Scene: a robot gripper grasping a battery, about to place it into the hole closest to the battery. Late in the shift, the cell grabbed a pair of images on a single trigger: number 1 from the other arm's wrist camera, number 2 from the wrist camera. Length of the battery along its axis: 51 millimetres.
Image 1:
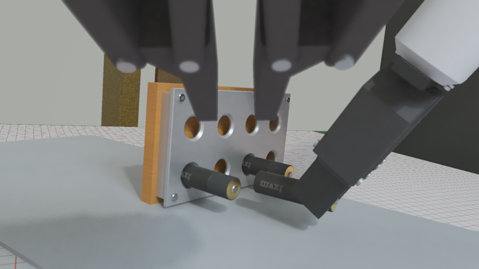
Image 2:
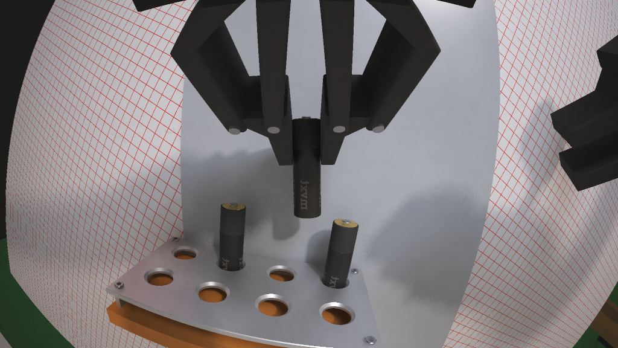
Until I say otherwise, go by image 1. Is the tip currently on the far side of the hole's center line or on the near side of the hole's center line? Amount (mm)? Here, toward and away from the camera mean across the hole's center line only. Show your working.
Image 1: tip at (258, 181), hole at (222, 169)
Image 2: tip at (307, 214), hole at (281, 273)
Let g be the gap along the axis, d the offset away from image 1's camera, and s the offset downward in image 1
s ≈ 1.2 mm
In image 1 it looks 24.2 mm out along the axis: 0.78 g + 0.63 d = 24.2
In image 2 it looks 9.8 mm across the axis (right is positive): -0.93 d + 0.37 s = 9.8
Solving: g = 39.2 mm, d = -10.1 mm
So: Near side, 10.1 mm
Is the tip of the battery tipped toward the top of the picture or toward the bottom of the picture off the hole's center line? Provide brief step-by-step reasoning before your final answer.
Tip at (258, 181)
50 mm back along its center line: (335, 200)
If it were straight, that would be at (330, 202)
The difference has a component of 3.1 px toward the top of the picture
At about 1.77 px/mm, that's 3.1 / 1.77 = 1.8 mm
Its rear end leans asin(1.8 / 50) = 2° that way, so its tip points toward the bottom of the picture
So: Down
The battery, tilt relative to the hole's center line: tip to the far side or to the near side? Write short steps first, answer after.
Tip at (258, 181)
50 mm back along its center line: (335, 200)
If it were straight, that would be at (330, 202)
The difference has a component of 5.2 px to the far side
At about 0.71 px/mm, that's 5.2 / 0.71 = 7.3 mm
Its rear end leans asin(7.3 / 50) = 8° that way, so its tip points to the near side
So: Near side
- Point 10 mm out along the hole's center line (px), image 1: (232, 172)
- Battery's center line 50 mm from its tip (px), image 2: (306, 119)
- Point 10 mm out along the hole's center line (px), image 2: (283, 258)
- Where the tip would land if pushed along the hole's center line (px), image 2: (298, 277)
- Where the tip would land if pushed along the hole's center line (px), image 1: (212, 168)
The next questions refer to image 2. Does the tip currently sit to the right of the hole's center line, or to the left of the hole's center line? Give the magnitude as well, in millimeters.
Right, 9.9 mm
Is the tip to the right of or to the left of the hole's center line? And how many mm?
Right, 9.9 mm
